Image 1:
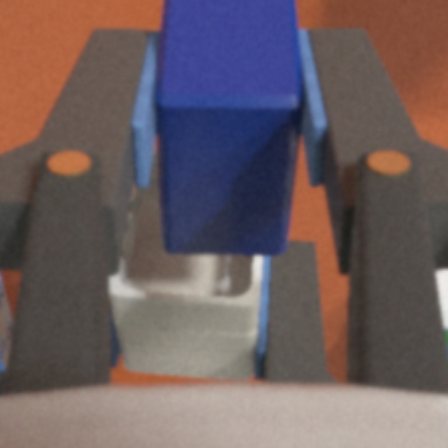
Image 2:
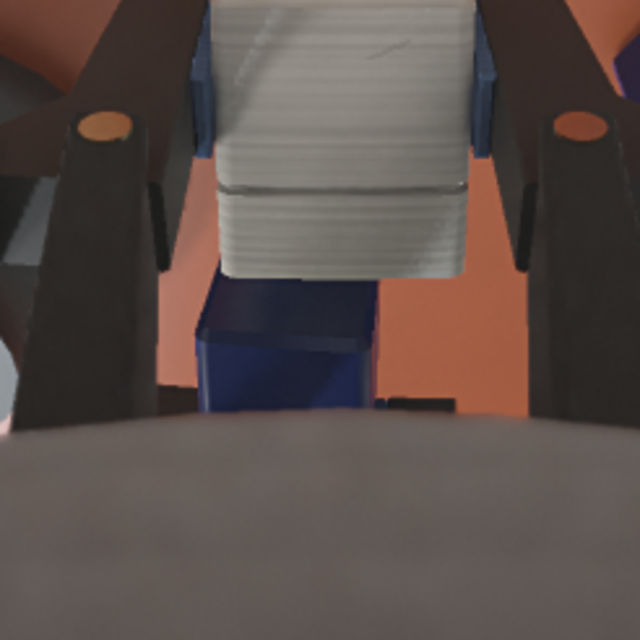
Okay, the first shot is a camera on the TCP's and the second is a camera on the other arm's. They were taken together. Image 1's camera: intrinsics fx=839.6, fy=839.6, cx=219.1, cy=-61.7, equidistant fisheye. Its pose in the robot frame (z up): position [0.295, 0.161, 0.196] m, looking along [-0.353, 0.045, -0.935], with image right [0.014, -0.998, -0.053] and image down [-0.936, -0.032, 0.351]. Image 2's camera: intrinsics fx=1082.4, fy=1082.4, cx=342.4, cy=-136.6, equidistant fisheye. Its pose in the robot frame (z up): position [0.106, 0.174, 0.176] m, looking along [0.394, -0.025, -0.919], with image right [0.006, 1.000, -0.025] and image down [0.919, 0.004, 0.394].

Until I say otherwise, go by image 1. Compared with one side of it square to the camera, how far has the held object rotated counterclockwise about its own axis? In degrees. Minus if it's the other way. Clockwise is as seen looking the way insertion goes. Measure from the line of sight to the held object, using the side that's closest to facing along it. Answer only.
1
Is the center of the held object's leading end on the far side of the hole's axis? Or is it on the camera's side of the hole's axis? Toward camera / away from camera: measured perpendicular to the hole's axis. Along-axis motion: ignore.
camera's side
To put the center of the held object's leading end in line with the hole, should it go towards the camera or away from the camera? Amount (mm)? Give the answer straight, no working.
0.8 mm away
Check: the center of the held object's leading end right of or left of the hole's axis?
right
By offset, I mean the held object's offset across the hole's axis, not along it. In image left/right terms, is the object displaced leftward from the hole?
No
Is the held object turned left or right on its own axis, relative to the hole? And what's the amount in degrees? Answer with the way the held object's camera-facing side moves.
4 degrees right
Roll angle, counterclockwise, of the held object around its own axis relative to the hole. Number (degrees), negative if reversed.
4
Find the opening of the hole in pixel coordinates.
(192, 220)
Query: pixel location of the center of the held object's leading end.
(224, 190)
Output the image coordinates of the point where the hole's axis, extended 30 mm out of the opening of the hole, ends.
(188, 108)
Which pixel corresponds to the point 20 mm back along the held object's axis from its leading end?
(227, 111)
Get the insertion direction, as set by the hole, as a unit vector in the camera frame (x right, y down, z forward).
[0.00, 0.83, 0.56]
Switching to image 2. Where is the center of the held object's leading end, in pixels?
(295, 272)
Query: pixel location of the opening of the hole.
(342, 203)
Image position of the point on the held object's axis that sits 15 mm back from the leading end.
(296, 365)
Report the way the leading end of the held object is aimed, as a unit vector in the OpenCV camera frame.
[0.01, -0.98, -0.19]
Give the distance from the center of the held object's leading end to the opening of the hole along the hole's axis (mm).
9.7
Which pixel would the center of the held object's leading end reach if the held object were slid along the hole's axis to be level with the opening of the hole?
(294, 204)
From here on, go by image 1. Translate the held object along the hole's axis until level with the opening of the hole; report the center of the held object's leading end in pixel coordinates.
(224, 223)
